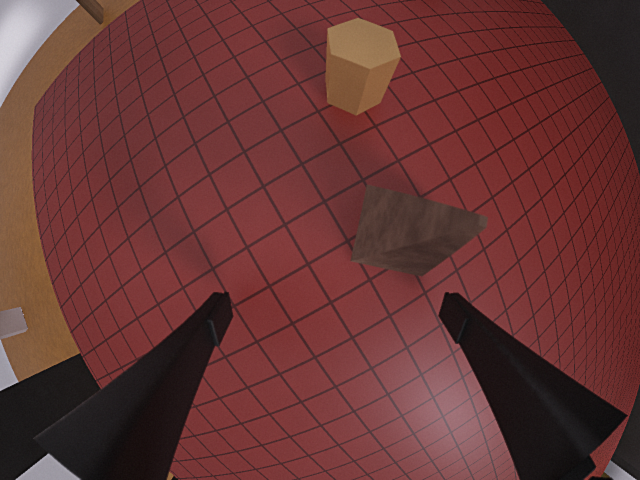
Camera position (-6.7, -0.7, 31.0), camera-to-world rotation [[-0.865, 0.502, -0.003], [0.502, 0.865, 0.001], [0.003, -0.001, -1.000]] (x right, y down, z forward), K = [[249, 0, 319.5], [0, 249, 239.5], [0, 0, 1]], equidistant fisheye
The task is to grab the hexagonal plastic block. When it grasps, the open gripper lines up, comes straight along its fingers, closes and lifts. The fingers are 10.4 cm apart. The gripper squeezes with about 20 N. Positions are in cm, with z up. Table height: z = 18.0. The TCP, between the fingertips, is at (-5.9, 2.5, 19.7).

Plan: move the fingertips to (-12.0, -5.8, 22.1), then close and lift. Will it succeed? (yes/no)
no

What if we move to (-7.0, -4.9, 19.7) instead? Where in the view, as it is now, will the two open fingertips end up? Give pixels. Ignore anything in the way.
(184, 166) and (389, 163)

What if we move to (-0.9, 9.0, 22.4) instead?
(216, 459) and (418, 461)

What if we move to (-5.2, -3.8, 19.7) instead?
(165, 202) and (369, 200)

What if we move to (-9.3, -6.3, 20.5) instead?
(203, 116) and (414, 115)

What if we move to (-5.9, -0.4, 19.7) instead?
(202, 252) and (417, 255)
